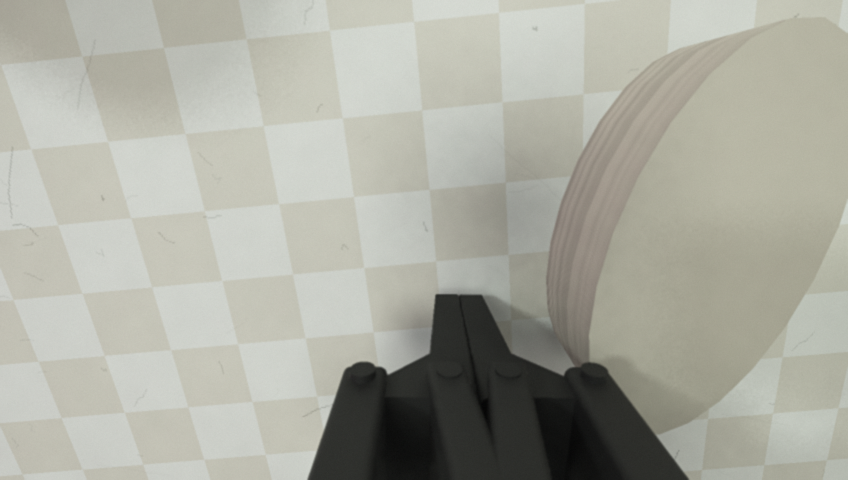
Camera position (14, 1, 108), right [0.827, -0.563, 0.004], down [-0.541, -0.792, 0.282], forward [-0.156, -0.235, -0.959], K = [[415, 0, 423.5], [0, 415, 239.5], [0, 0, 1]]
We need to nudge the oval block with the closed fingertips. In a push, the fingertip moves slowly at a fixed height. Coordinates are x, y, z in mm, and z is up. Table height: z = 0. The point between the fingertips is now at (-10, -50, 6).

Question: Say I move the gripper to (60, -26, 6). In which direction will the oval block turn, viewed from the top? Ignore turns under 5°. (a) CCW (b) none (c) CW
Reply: c
